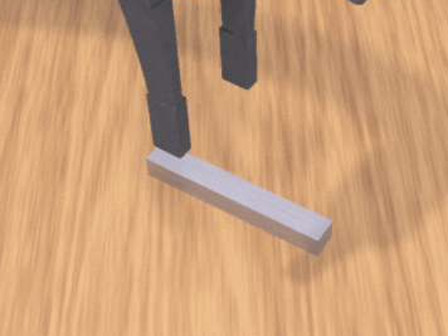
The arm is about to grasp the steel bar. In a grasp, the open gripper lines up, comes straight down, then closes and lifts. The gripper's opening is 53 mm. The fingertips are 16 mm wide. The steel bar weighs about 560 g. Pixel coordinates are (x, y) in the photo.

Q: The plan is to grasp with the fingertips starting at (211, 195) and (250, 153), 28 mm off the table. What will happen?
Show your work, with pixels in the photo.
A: Way in: clear.
Between the pads: nothing. They close 9 mm short of it.
Answer: The fingers miss it, and close on air.
